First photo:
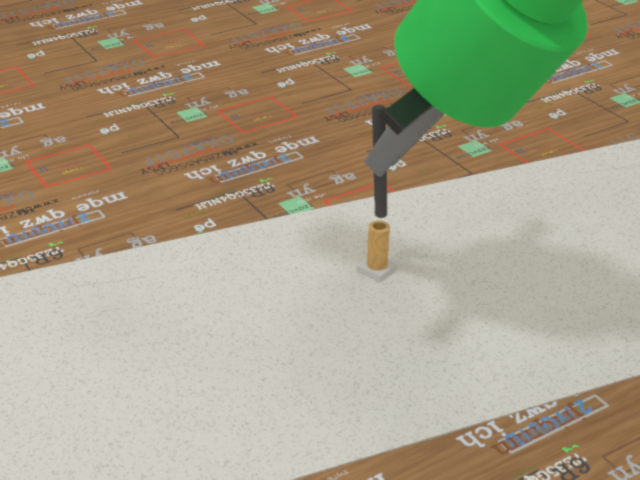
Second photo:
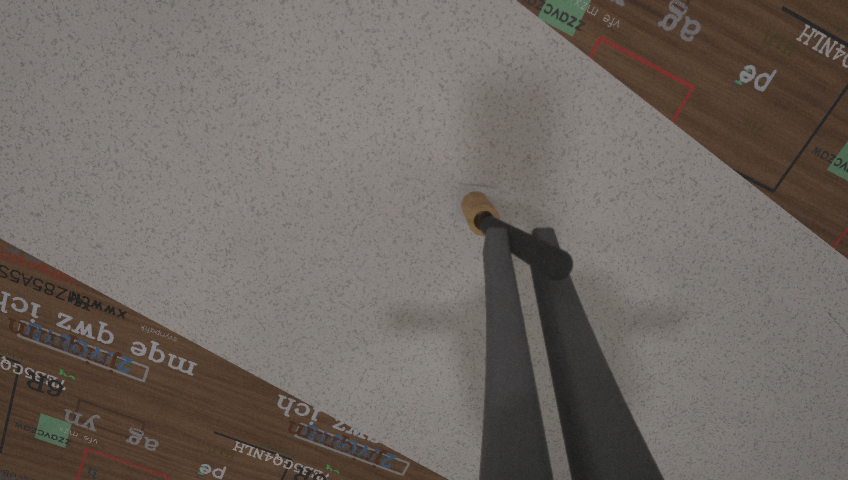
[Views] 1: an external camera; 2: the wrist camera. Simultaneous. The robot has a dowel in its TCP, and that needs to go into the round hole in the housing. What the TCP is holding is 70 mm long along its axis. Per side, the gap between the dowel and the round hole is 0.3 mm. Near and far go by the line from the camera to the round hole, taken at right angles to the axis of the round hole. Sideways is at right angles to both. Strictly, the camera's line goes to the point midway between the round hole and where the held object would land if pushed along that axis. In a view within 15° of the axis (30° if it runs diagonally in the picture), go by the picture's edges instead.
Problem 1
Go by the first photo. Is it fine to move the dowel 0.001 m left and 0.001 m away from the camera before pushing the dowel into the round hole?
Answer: Not yet. That move goes the wrong way. Swing the dowel's tail end 4° right and 8° towards the camera, pivoting on its tip. Move the dowel 0.001 m left and 0.001 m towards the camera. Then guide it straight in.

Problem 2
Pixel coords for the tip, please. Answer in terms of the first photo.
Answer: [381, 216]

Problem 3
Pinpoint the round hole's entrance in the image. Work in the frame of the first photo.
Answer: [379, 226]

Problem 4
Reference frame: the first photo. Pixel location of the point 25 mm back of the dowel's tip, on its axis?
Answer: [380, 177]

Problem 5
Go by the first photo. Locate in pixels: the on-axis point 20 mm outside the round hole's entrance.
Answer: [380, 197]

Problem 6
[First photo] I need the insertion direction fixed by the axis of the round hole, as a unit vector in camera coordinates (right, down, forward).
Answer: [-0.02, 0.83, 0.56]

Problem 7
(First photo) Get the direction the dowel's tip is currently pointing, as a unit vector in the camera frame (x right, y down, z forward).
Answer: [0.05, 0.90, 0.44]

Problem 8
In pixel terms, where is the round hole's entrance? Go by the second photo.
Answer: [484, 220]

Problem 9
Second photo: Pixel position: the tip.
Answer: [489, 225]

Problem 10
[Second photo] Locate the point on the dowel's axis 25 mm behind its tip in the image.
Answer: [507, 236]

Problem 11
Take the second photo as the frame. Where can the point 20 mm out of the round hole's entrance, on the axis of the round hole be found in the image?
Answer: [491, 234]

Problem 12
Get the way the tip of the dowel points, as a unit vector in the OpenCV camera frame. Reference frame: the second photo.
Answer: [-0.08, -0.18, 0.98]

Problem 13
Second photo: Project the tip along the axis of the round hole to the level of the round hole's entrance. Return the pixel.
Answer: [486, 221]

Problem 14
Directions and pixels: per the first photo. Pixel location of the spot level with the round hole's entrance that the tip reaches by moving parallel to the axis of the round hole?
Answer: [380, 225]
